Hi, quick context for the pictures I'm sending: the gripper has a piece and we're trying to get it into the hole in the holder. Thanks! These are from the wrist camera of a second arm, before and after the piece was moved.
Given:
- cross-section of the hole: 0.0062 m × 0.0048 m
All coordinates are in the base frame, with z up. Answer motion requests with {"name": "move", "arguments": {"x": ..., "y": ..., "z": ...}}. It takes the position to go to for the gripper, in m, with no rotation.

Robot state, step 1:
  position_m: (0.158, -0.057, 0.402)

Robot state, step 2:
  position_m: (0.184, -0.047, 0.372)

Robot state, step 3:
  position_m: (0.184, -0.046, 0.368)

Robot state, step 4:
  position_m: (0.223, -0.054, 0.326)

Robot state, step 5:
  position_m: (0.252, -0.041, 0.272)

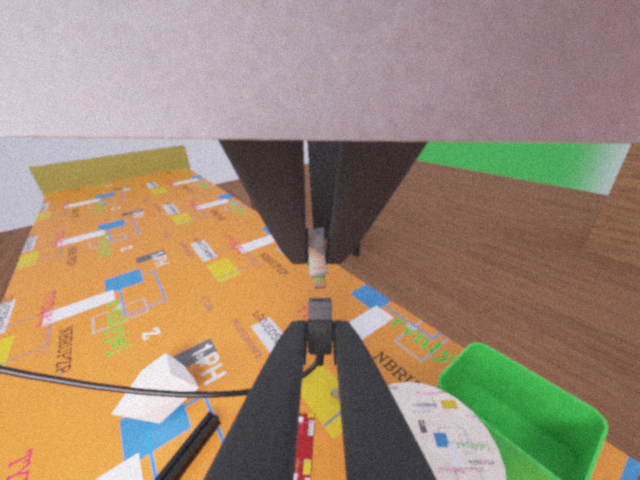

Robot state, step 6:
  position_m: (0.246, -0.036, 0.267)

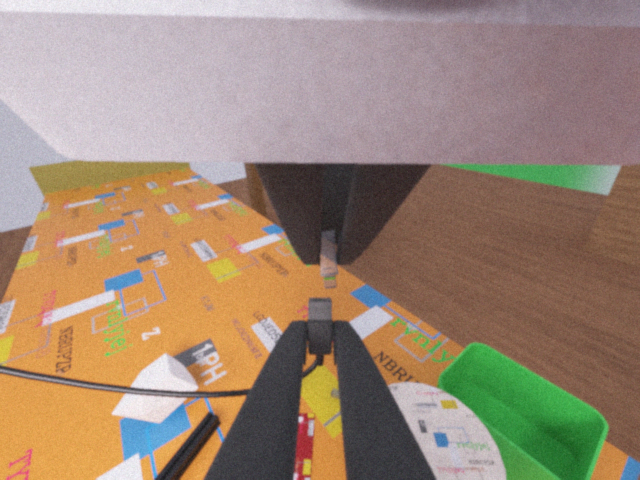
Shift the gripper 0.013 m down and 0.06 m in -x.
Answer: {"name": "move", "arguments": {"x": 0.186, "y": -0.036, "z": 0.254}}
